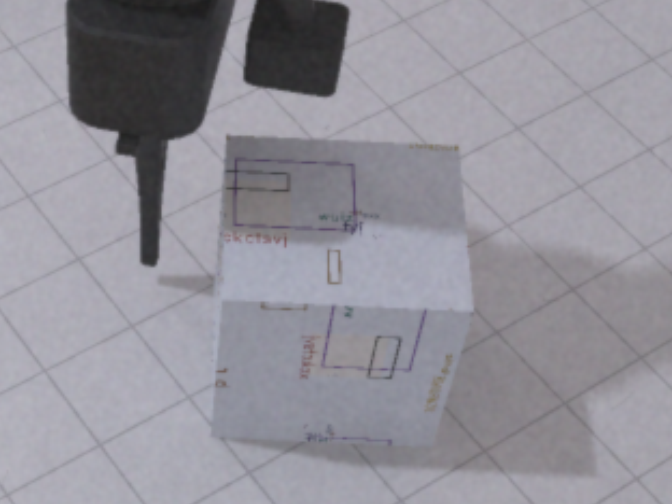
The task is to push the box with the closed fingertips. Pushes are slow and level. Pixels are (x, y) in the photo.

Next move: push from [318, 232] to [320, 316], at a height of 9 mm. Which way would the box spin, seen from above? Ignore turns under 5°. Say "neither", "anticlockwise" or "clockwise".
neither
